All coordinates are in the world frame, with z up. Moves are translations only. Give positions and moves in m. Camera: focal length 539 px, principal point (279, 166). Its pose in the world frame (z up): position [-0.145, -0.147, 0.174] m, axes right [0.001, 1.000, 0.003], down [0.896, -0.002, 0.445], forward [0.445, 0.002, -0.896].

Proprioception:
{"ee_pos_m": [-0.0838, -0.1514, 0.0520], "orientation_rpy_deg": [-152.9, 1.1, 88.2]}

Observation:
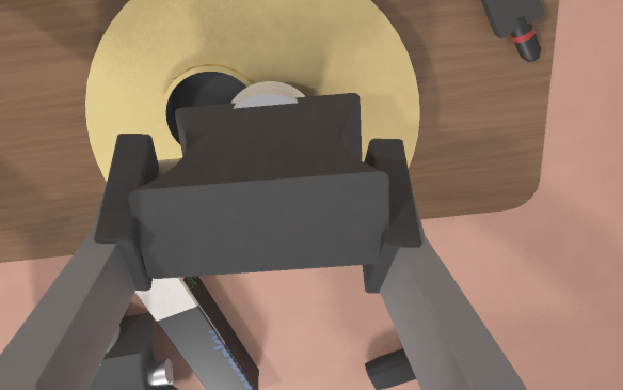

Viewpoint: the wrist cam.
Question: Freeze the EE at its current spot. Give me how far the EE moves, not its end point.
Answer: [0.0000, 0.0000, 0.0000]
